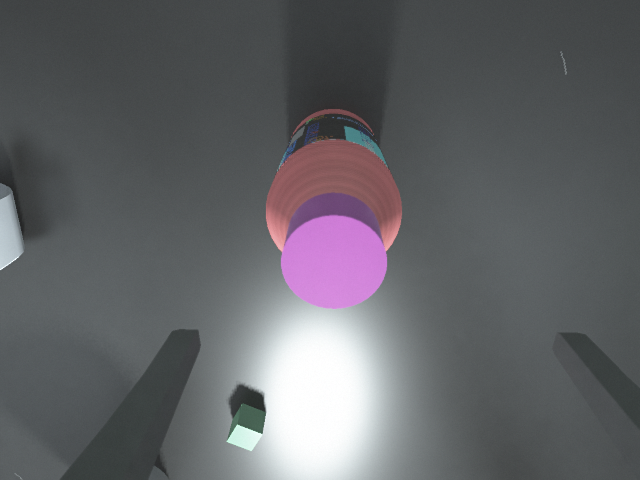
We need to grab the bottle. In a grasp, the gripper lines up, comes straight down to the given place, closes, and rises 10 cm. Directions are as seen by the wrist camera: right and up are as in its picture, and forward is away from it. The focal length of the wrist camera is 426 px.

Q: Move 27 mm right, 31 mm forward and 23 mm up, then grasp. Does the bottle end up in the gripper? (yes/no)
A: no
